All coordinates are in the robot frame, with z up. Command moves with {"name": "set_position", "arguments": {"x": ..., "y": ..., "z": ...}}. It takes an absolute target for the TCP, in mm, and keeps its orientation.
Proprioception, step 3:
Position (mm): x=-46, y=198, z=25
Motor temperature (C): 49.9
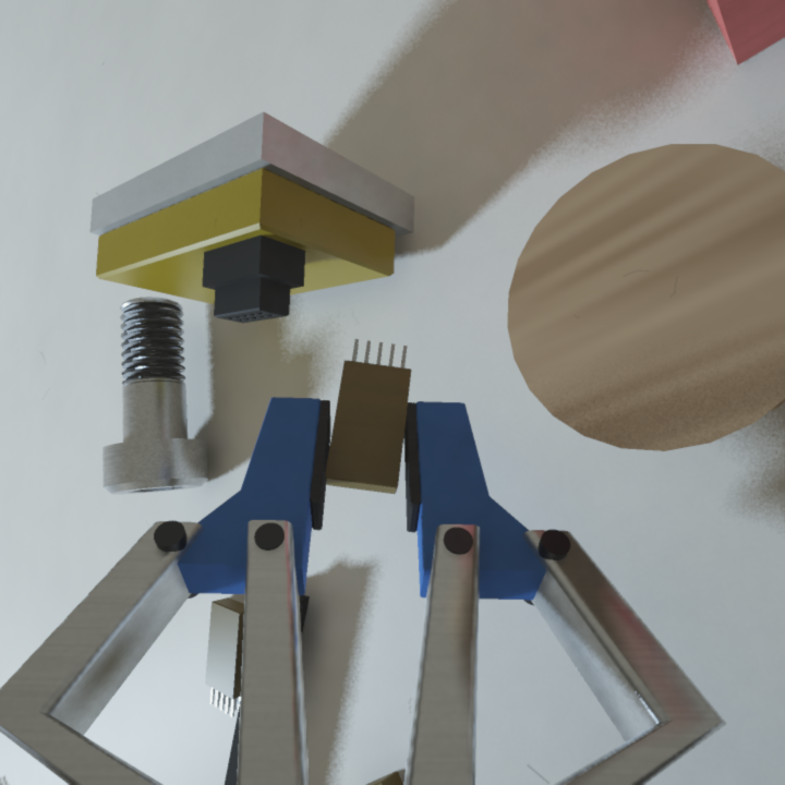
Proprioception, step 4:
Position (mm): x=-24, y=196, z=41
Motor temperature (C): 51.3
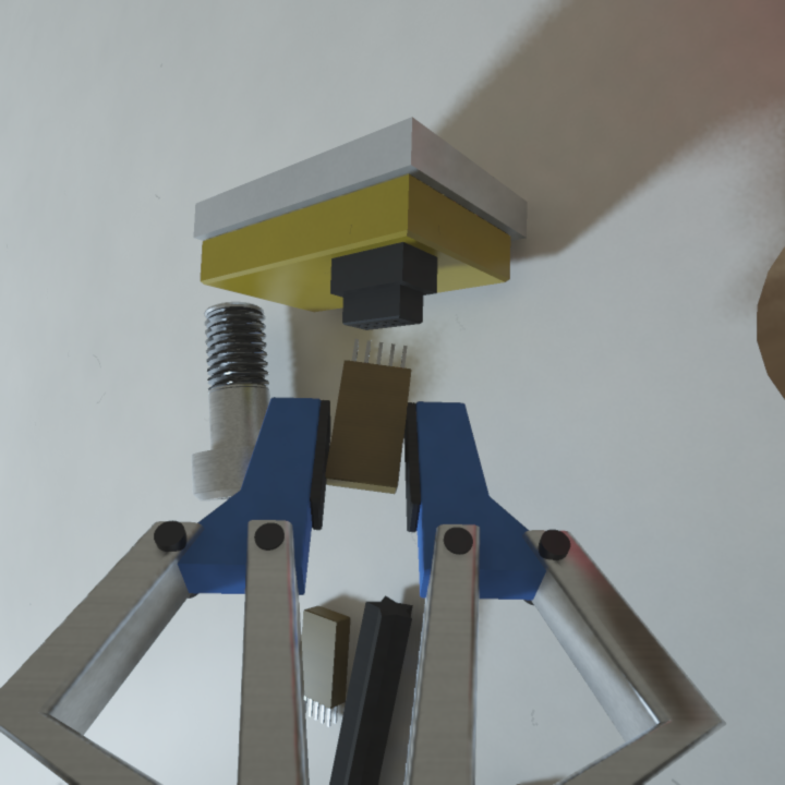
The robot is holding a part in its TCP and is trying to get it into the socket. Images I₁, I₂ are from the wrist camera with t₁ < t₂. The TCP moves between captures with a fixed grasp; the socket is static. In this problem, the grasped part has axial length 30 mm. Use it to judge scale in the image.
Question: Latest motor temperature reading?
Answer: 51.3 C
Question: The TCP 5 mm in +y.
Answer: {"name": "set_position", "arguments": {"x": -24, "y": 201, "z": 41}}
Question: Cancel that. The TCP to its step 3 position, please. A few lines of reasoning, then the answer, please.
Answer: Now at x=-24, y=196, z=41
Move by x=-22, y=2, z=-16
x: -24 - 22 = -46
y: 196 + 2 = 198
z: 41 - 16 = 25
Answer: {"name": "set_position", "arguments": {"x": -46, "y": 198, "z": 25}}
